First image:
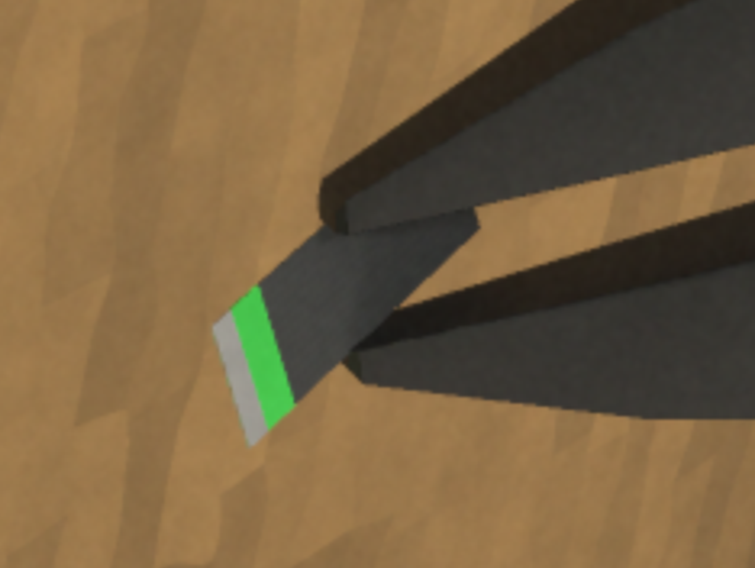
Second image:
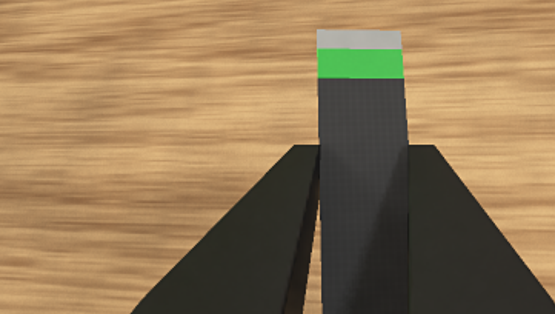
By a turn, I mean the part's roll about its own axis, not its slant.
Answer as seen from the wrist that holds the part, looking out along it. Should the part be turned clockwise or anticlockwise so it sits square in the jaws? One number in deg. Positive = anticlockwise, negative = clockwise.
10
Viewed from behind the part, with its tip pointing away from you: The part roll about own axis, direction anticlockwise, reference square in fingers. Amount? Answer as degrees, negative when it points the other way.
-10
